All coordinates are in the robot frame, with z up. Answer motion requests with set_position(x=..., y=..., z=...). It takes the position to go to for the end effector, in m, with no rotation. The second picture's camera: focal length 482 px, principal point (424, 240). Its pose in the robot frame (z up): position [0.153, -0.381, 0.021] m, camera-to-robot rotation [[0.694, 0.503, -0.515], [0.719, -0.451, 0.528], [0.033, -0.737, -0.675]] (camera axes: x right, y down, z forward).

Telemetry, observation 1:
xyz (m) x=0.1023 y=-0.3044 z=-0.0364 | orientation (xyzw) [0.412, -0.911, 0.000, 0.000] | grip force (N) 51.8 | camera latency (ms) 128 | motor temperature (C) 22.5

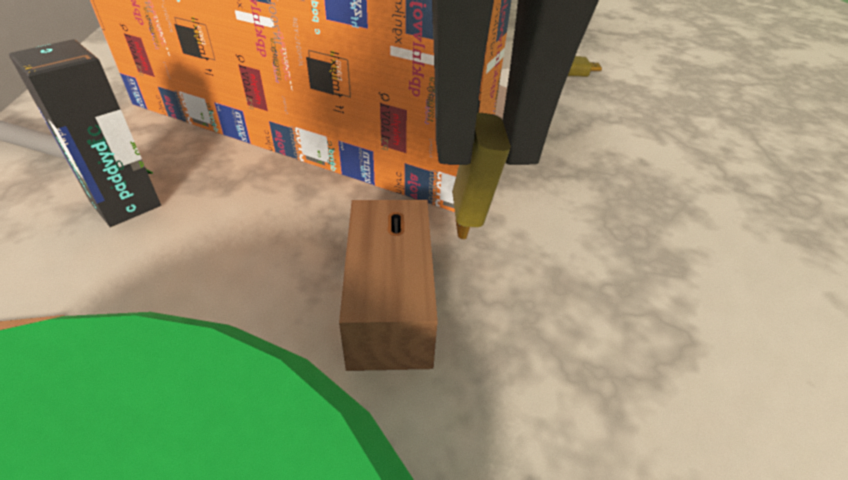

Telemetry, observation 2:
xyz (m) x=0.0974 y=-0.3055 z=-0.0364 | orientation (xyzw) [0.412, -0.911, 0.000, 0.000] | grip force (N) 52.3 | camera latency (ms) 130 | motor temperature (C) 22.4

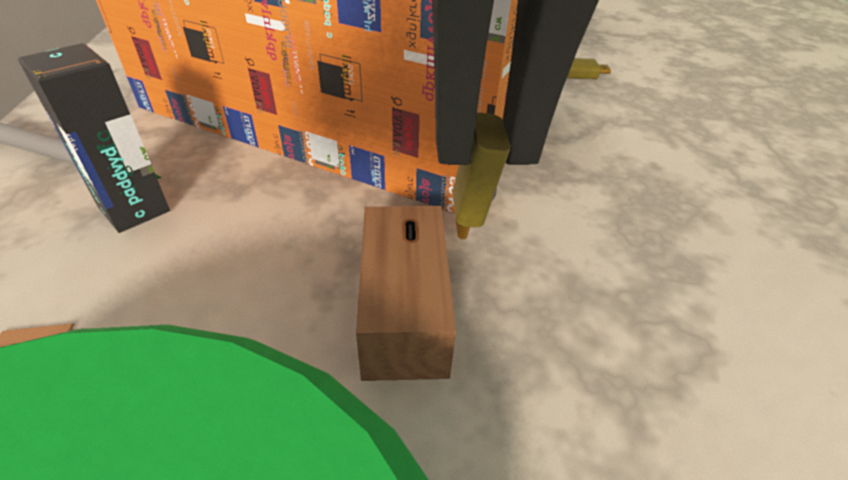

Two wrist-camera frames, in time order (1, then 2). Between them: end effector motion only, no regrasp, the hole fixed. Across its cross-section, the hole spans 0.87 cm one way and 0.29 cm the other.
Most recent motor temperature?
22.4 C
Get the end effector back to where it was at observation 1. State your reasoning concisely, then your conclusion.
Now at x=0.0974 y=-0.3055 z=-0.0364
Move by x=0.0049 y=0.0011 z=0.0000
x: 0.0974 + 0.0049 = 0.1023
y: -0.3055 + 0.0011 = -0.3044
z: -0.0364 + 0.0000 = -0.0364
So: set_position(x=0.1023, y=-0.3044, z=-0.0364)
